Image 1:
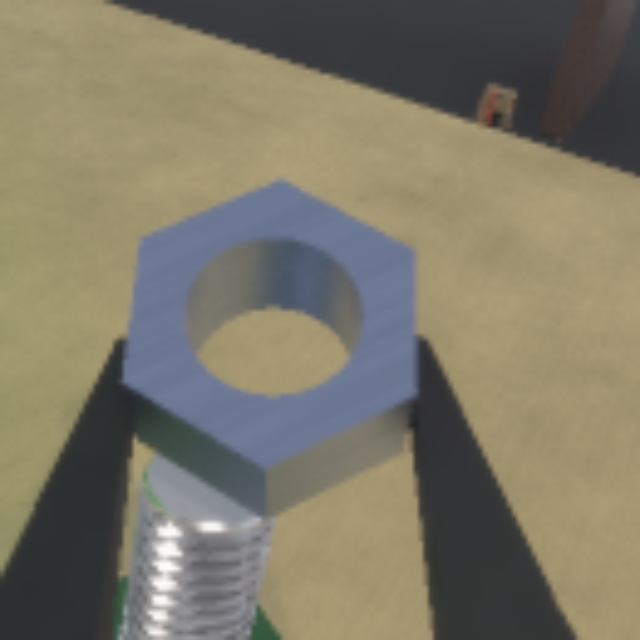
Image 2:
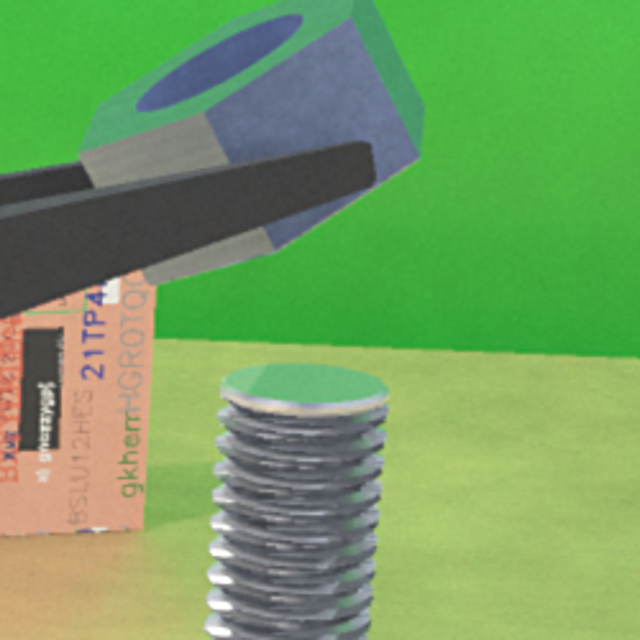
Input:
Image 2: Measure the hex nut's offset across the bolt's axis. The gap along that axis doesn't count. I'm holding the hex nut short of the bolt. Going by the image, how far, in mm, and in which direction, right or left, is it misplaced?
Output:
4 mm, left
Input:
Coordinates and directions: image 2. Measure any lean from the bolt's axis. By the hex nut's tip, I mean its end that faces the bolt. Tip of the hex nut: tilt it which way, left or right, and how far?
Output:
30° to the left
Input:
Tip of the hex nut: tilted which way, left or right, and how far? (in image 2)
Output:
30° to the right
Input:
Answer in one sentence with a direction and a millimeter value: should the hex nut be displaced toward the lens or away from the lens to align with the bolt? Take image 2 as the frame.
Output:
It should be displaced 8 mm away from the lens.
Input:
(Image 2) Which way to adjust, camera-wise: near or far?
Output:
Far.
